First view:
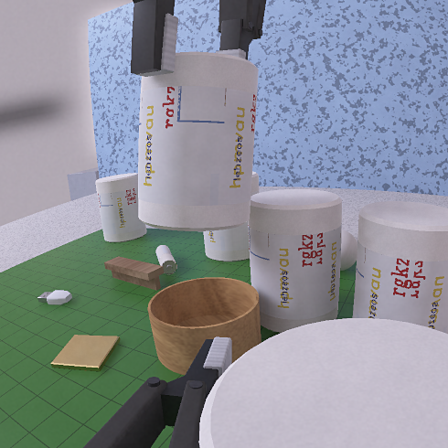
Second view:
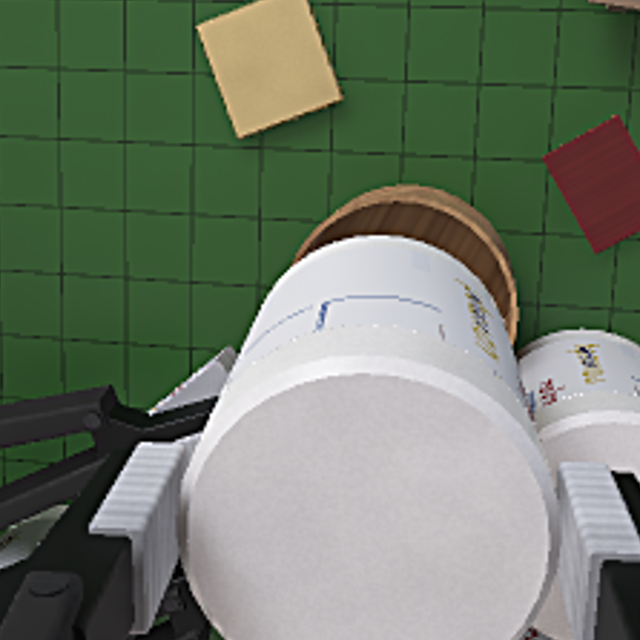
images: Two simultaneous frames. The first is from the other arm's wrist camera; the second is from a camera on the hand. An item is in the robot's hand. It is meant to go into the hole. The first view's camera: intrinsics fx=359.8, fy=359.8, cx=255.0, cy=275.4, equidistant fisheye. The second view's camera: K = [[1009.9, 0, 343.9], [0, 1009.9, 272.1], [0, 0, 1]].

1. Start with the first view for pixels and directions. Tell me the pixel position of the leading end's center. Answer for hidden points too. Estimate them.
[194, 219]
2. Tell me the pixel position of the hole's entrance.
[202, 299]
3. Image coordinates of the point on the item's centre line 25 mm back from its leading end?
[195, 171]
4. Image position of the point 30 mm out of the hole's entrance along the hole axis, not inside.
[197, 249]
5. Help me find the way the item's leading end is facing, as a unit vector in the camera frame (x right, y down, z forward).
[-0.06, 0.94, 0.35]
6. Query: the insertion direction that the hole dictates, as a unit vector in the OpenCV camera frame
[0.05, 0.92, 0.39]
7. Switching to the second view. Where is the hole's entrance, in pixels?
[398, 313]
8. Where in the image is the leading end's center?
[379, 358]
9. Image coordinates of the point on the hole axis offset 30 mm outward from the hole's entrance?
[386, 340]
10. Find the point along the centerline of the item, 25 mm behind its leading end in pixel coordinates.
[376, 401]
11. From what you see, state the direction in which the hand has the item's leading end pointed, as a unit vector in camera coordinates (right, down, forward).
[0.06, -0.26, 0.96]
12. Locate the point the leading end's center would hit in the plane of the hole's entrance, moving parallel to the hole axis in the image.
[398, 313]
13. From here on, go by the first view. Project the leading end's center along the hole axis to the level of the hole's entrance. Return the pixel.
[203, 299]
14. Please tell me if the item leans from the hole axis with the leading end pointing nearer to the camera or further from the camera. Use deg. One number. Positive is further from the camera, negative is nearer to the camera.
-1
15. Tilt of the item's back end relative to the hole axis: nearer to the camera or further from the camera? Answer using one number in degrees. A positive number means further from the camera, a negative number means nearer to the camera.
1
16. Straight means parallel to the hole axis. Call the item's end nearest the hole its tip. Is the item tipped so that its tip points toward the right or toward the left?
Its tip points toward the left.
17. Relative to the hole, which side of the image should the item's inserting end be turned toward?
Right
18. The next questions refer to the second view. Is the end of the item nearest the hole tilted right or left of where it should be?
left
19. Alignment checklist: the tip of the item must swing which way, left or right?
right
